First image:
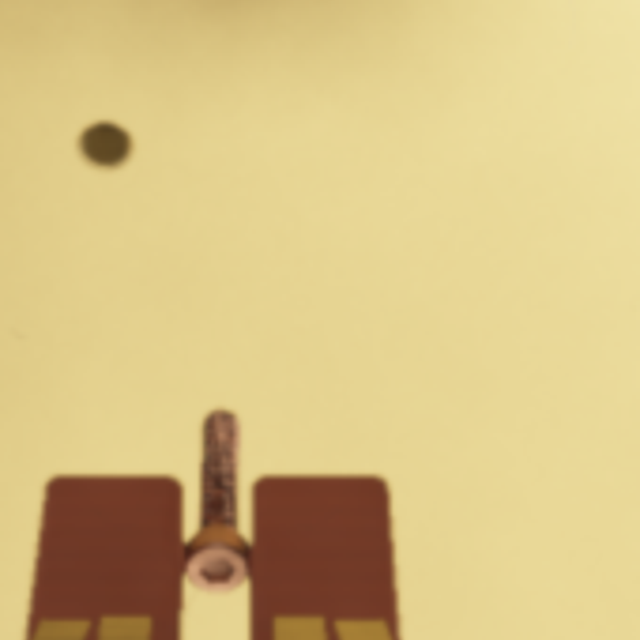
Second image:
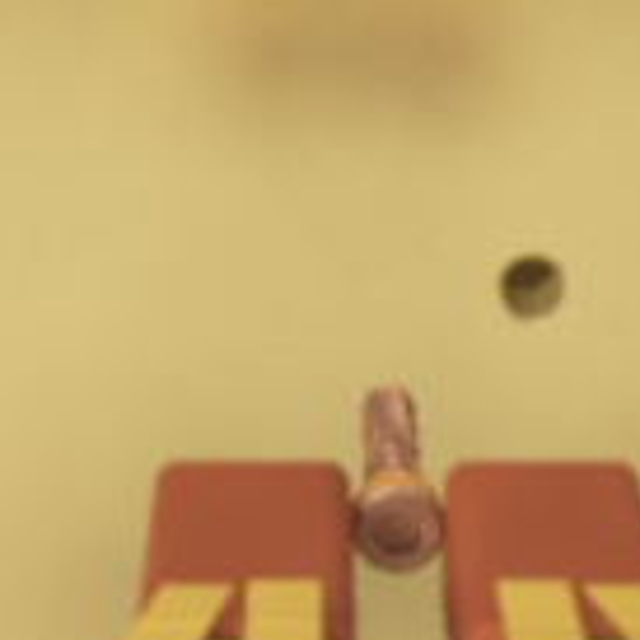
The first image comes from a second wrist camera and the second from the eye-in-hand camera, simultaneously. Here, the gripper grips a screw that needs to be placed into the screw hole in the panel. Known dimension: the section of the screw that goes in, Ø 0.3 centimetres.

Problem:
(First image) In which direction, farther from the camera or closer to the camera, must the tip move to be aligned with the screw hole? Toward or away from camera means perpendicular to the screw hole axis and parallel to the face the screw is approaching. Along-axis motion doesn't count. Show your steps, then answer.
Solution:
The first image: tip at [221, 423], screw hole at [105, 146]
The second image: tip at [387, 408], screw hole at [532, 289]
Let g be the gap along the axis, d the offset away from the first image's camera, and s the offset to the right in the first image
s ≈ 11.2 mm
In the first image it looks 20.0 mm out along the axis: 0.51 g + 0.86 d - 0.05 s = 20.0
In the second image it looks 4.4 mm out along the axis: 0.33 g - 0.89 d - 0.31 s = 4.4
Solving: g = 34.0 mm, d = 3.8 mm
Answer: Closer

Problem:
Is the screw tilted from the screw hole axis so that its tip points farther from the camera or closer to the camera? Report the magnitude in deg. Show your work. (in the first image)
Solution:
Tip at [221, 423]
10 mm back along its center line: [218, 508]
If it were straight, that would be at [219, 507]
The difference has a component of 0.4 px farther from the camera
At about 10.82 px/mm, that's 0.4 / 10.82 = 0.0 mm
Its rear end leans asin(0.0 / 10) = 0° that way
Answer: 0°
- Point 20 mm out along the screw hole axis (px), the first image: [90, 271]
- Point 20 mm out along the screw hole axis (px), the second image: [559, 397]
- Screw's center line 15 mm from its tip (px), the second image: [397, 517]
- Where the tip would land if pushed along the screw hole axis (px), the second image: [371, 223]
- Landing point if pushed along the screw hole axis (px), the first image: [227, 191]

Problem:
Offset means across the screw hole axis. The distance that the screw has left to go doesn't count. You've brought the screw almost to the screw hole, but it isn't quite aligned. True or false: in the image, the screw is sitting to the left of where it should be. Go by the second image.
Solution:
True

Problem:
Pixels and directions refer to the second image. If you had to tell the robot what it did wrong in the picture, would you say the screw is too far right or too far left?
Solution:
I'd say it's too far left.
